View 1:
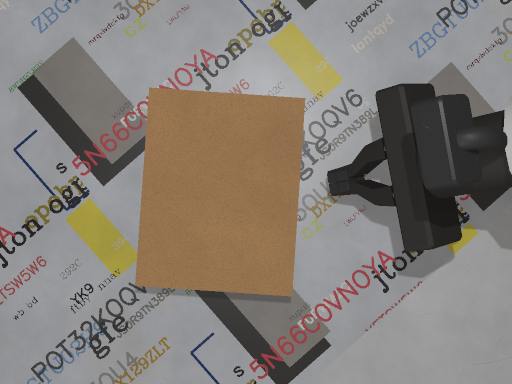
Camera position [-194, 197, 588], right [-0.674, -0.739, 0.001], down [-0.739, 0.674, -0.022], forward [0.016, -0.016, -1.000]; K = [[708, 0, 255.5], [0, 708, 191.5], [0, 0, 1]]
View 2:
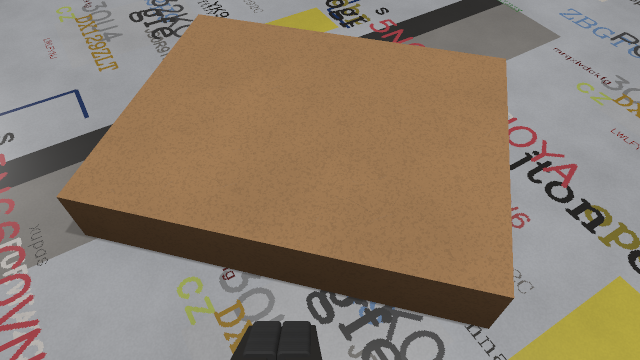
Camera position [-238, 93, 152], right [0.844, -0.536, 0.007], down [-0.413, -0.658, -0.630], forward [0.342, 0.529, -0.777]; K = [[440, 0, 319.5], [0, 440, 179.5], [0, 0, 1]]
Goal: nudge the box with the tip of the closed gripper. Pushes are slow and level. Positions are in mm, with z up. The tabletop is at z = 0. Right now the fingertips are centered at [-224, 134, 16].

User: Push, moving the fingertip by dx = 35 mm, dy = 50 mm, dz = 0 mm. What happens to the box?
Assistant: It slides along with almost no turn.

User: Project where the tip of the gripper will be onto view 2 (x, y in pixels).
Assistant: [299, 195]
